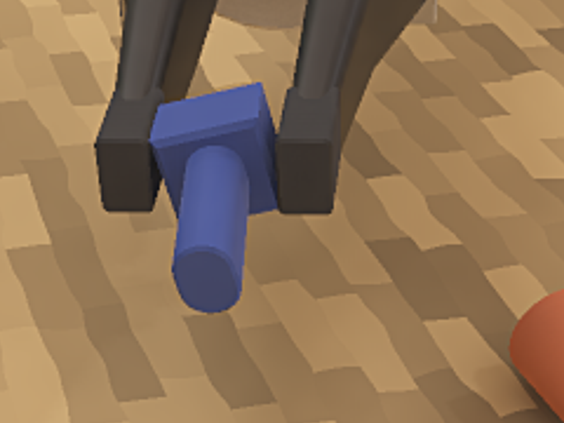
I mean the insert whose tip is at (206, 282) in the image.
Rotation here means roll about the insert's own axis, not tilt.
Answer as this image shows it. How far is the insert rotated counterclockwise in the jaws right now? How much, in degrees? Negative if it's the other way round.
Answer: 12
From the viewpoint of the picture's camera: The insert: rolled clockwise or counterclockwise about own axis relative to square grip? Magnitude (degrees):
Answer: 12° counterclockwise
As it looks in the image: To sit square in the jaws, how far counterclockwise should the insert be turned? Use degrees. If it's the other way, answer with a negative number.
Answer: -12
